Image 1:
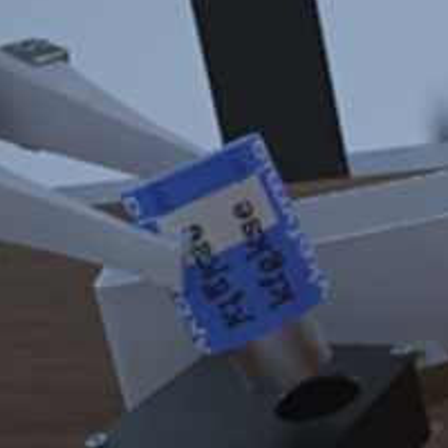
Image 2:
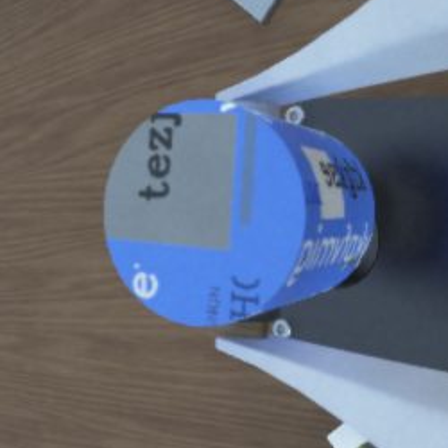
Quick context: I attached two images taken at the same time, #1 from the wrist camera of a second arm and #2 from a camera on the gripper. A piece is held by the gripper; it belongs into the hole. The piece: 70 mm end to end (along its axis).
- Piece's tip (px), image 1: (291, 373)
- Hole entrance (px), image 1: (317, 396)
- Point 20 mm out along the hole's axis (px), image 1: (301, 339)
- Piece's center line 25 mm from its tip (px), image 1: (256, 300)
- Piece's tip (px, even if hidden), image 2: (316, 212)
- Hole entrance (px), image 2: (334, 239)
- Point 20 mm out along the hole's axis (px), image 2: (298, 240)
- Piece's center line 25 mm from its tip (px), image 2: (283, 212)
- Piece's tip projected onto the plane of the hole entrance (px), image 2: (338, 212)
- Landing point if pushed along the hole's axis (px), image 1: (301, 409)
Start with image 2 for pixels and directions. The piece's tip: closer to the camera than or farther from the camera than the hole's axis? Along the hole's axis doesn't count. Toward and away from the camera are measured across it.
Closer
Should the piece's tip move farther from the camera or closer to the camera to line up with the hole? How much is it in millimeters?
1.4 mm farther
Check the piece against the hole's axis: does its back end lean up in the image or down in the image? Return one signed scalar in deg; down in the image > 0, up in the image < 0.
1
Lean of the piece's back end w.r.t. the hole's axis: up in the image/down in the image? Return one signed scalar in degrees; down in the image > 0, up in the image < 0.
1
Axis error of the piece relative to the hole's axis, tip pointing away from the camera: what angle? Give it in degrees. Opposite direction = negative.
12
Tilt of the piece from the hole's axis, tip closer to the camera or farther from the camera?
Farther
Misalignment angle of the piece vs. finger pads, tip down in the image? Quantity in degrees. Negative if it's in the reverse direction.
-1
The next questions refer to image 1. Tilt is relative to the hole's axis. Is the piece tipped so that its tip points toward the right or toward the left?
Its tip points toward the right.
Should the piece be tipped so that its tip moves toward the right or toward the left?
Its tip should move toward the left.
